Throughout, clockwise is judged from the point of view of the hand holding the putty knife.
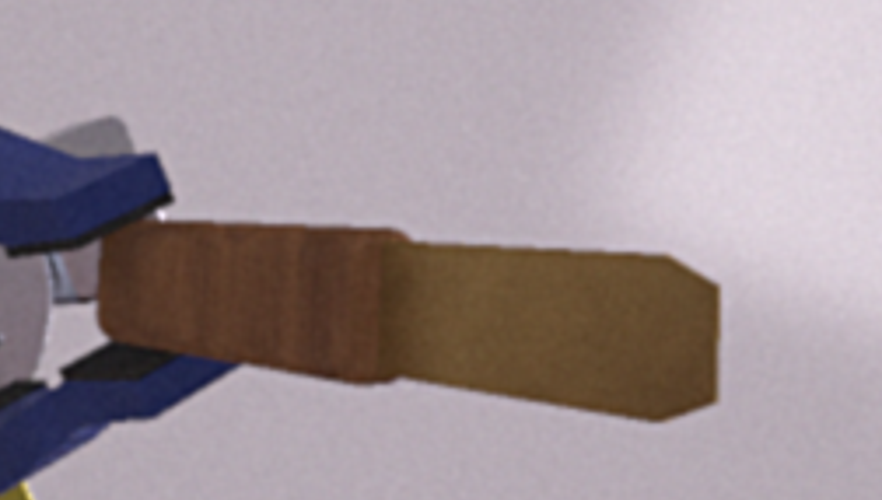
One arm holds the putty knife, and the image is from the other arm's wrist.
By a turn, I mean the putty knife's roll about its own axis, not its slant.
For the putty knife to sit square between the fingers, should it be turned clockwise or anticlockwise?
Clockwise
